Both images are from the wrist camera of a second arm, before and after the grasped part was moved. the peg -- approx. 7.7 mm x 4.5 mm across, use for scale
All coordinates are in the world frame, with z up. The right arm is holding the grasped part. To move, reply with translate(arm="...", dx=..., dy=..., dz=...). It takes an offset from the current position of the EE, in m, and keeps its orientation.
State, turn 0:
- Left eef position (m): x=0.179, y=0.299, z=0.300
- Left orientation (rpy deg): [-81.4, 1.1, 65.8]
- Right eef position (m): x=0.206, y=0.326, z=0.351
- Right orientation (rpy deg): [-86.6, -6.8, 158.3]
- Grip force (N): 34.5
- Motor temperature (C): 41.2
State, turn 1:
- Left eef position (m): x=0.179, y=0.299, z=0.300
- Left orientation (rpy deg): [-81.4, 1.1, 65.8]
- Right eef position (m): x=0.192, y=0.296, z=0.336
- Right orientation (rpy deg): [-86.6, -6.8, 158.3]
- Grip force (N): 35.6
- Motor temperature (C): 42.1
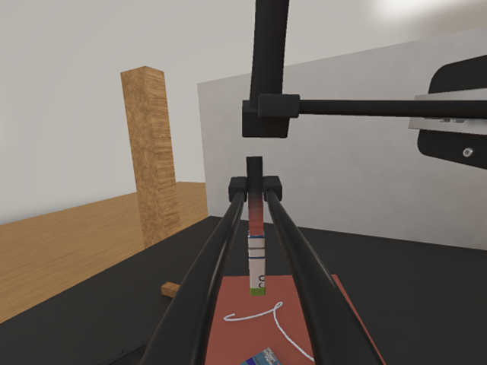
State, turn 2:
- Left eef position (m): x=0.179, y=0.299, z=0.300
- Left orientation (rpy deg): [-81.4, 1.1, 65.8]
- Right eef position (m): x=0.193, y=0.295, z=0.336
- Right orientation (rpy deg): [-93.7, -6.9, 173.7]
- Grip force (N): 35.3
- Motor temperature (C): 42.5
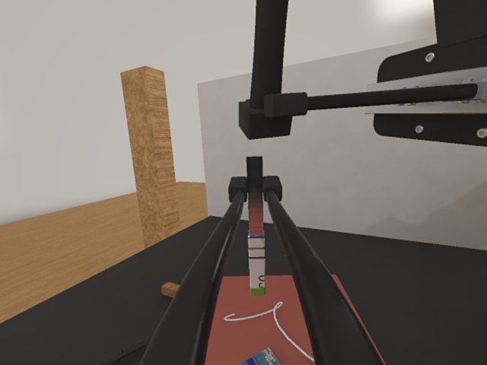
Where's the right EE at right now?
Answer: x=0.193, y=0.295, z=0.336
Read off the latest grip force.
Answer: 35.3 N
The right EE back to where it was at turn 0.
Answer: translate(arm="right", dx=0.013, dy=0.031, dz=0.015)
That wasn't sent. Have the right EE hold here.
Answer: translate(arm="right", dx=0.000, dy=0.000, dz=0.000)
